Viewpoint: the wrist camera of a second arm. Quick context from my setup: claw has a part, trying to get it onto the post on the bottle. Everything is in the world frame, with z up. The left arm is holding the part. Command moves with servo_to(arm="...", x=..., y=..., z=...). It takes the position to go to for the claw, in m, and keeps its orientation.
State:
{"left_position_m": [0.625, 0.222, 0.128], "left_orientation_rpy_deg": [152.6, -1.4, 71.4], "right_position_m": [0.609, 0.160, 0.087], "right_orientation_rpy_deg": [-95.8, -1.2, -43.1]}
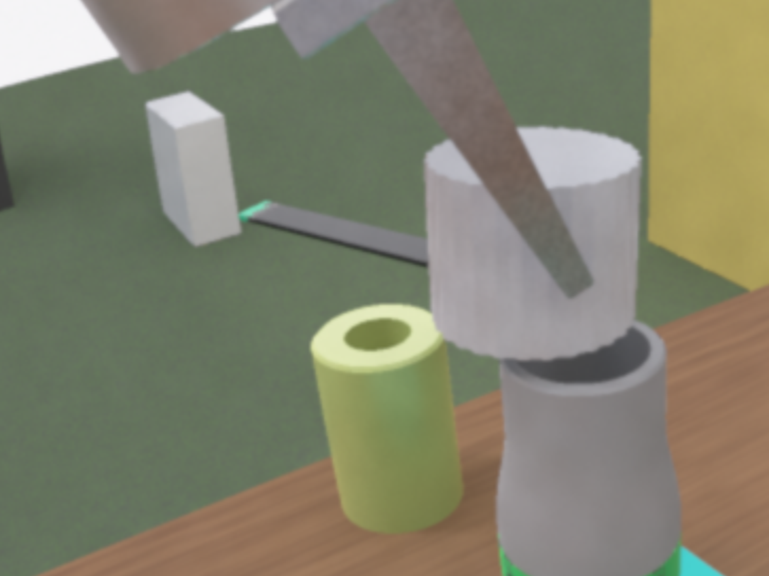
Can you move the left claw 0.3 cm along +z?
servo_to(arm="left", x=0.625, y=0.222, z=0.131)

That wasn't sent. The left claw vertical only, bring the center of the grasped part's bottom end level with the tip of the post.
servo_to(arm="left", x=0.625, y=0.222, z=0.125)
